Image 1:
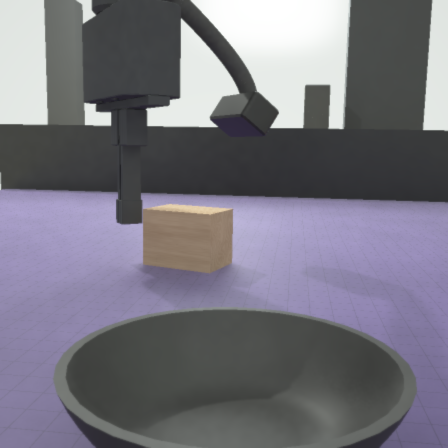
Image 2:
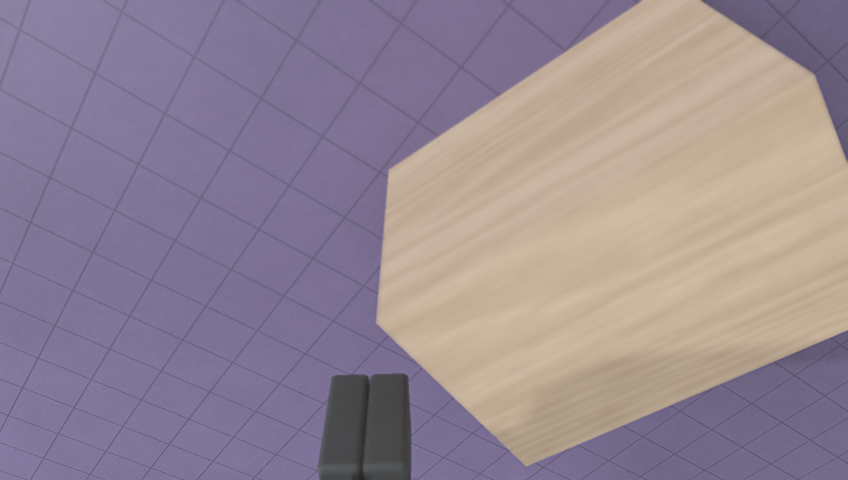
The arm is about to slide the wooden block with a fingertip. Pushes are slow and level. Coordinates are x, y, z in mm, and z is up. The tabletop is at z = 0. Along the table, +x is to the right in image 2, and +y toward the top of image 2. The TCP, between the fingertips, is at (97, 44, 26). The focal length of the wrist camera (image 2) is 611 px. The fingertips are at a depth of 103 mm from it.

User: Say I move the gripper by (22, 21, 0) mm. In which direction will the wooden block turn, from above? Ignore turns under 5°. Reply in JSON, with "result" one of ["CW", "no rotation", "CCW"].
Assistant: {"result": "no rotation"}
